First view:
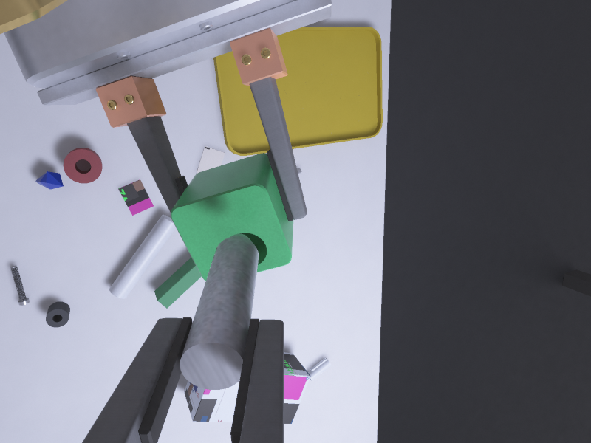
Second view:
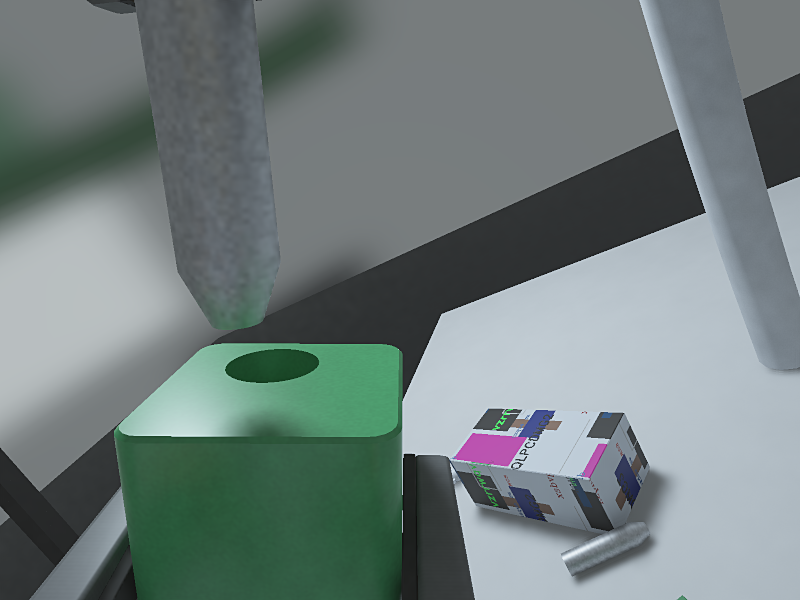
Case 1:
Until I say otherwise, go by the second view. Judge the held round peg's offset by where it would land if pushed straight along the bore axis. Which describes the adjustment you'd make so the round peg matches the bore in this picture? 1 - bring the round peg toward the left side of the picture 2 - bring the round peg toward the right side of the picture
2
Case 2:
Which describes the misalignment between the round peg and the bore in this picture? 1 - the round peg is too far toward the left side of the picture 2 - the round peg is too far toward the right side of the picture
1
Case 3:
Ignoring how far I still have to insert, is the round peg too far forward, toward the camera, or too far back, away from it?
It's too far forward.
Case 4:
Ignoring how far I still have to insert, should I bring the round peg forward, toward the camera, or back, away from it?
I should bring it back.
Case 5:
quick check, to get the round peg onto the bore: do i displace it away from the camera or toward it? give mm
away from the camera, 9.1 mm
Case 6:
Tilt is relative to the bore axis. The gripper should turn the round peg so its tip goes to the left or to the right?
So the tip goes to the left.
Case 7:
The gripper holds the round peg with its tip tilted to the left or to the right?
The tip is tilted to the right.
